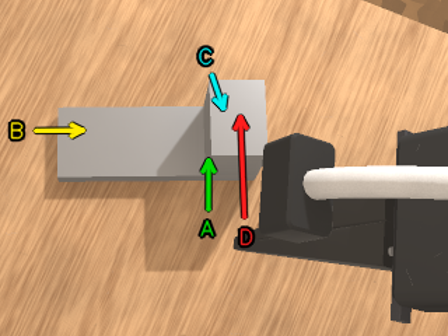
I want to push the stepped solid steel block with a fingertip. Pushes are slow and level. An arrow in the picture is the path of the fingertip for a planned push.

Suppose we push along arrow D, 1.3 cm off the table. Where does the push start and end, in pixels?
From [244, 217] to [240, 117]

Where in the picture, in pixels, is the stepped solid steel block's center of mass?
[193, 136]

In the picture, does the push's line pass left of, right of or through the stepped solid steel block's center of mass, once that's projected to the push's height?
Right of it

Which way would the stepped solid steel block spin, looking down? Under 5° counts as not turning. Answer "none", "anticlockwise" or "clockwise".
anticlockwise
